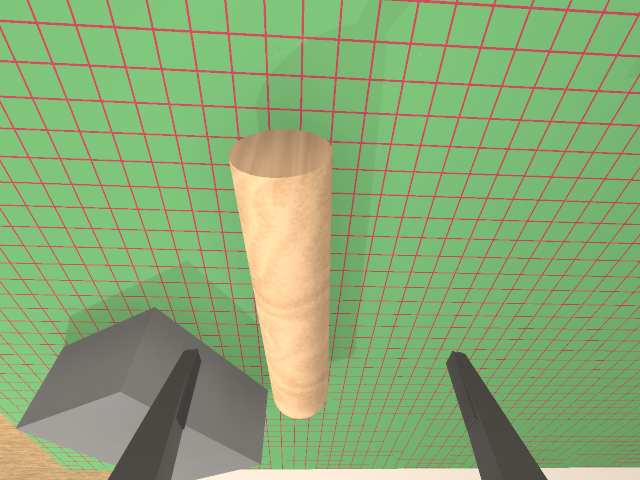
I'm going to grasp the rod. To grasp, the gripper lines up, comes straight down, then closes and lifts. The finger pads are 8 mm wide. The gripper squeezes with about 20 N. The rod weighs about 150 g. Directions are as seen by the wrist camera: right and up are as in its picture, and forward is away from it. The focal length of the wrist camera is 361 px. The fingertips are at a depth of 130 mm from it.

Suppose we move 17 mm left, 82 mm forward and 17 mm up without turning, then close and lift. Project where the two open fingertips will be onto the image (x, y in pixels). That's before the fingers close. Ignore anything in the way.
(217, 279) and (371, 282)

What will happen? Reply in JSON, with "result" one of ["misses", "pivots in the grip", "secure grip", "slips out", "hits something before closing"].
{"result": "secure grip"}
